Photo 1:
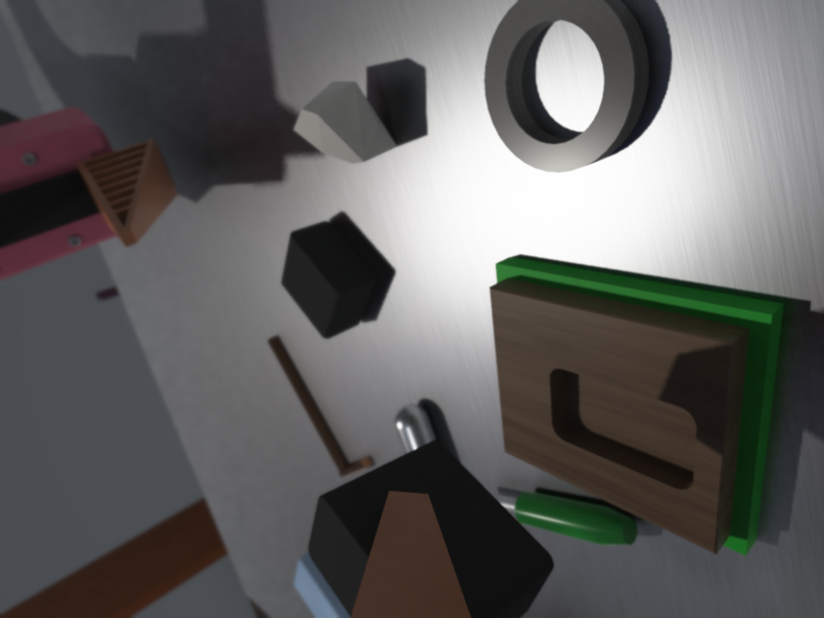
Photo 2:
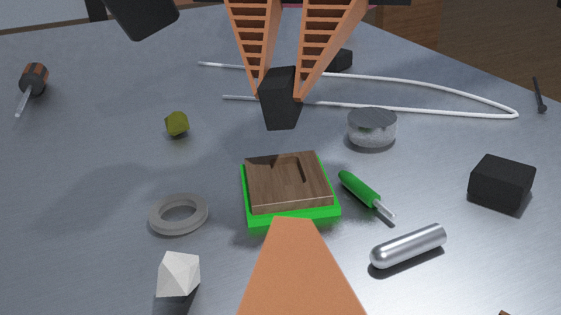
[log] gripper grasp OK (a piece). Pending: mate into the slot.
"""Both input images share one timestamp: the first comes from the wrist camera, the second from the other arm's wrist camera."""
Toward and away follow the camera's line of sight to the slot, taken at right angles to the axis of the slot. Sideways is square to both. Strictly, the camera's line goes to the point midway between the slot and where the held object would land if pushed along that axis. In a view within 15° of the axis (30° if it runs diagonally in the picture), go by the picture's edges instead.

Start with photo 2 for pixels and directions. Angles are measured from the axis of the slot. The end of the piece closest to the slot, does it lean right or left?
It leans right.

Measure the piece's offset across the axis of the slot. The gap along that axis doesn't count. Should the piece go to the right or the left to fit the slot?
It should go to the left.

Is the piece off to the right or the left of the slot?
It's off to the right.

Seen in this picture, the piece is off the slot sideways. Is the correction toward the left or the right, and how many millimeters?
Toward the left, 0.8 mm

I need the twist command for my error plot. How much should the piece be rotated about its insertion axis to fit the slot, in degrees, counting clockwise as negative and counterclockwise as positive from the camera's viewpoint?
22°

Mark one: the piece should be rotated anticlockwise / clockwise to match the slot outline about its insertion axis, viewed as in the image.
anticlockwise

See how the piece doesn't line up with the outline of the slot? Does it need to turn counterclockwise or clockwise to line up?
counterclockwise

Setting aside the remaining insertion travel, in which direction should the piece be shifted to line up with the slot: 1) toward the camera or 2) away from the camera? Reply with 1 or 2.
2

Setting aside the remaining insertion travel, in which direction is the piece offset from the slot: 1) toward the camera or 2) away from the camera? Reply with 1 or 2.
1
